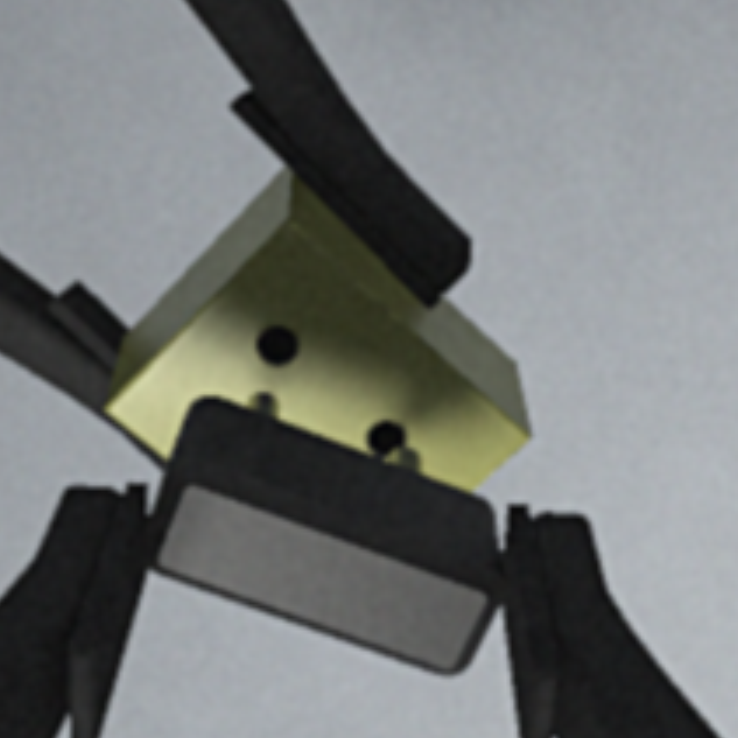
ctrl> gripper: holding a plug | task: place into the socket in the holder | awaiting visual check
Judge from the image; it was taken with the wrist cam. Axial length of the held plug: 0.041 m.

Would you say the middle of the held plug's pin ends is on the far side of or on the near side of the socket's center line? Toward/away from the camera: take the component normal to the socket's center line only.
far side

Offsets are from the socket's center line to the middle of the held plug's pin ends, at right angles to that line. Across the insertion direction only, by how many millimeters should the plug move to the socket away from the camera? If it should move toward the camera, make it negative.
-2.0 mm

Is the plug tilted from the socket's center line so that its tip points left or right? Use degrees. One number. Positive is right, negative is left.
1

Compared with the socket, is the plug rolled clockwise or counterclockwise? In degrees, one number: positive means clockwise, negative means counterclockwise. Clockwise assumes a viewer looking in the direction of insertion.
-21

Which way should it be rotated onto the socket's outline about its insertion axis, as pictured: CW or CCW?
CW

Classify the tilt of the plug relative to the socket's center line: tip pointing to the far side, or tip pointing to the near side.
far side

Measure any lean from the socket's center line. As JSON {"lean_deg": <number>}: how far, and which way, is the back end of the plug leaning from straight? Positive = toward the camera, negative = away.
{"lean_deg": 5}

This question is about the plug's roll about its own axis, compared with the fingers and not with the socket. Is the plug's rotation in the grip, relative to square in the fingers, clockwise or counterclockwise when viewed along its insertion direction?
Clockwise

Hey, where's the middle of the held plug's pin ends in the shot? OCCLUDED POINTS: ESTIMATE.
[334, 434]

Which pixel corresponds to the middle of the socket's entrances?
[333, 393]

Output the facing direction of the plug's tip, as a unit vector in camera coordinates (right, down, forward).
[-0.01, -0.45, 0.89]

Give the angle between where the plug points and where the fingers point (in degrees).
0°

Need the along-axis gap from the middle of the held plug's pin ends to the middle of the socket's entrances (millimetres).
7.6 mm

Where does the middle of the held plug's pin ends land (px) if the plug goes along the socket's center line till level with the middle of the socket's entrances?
[335, 408]

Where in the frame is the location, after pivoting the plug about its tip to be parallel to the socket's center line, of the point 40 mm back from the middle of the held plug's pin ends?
[333, 605]
